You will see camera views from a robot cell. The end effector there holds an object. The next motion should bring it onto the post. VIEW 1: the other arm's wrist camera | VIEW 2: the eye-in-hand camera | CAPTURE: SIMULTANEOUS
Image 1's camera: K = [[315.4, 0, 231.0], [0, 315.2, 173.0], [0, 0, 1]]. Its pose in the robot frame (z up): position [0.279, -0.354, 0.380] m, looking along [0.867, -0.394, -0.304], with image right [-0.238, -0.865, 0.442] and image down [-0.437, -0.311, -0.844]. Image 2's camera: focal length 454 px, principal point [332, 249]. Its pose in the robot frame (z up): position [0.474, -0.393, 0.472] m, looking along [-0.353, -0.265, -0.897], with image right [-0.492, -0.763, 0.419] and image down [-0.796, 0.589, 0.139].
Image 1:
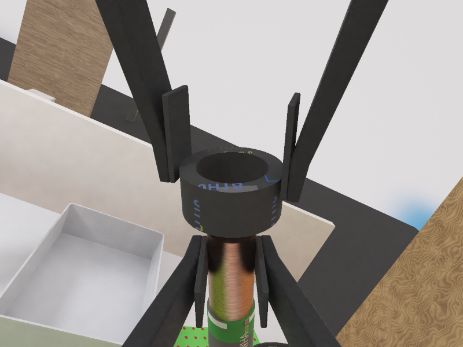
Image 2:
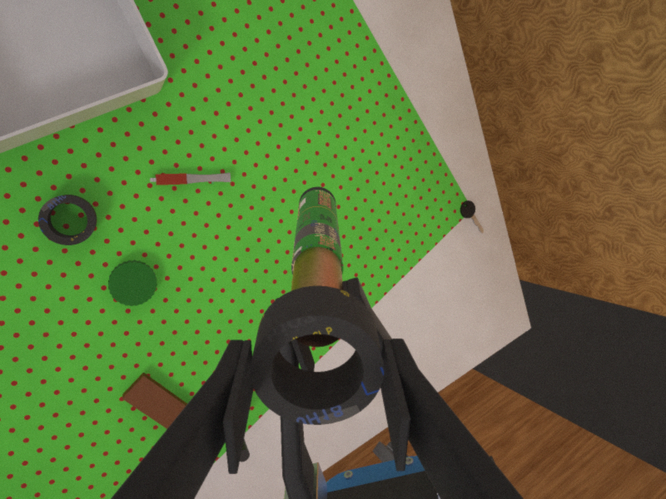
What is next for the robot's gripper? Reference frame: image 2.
It's lined up and straight, so slide it straight on.
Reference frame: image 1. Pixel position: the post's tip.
[231, 227]
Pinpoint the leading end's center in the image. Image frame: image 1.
[231, 207]
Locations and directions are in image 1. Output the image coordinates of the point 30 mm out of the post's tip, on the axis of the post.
[232, 168]
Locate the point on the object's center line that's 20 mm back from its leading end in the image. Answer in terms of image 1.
[232, 166]
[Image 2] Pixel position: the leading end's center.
[317, 338]
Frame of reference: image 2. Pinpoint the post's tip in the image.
[317, 322]
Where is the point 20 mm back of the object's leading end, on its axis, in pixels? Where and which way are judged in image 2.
[317, 373]
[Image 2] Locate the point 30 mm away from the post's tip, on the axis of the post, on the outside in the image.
[317, 371]
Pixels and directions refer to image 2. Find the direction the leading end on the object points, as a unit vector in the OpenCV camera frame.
[-0.03, -0.39, 0.92]
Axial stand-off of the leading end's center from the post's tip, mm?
10.8 mm
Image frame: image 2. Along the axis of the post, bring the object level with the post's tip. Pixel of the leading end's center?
[317, 322]
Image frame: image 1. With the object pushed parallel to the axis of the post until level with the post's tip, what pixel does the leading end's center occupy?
[231, 227]
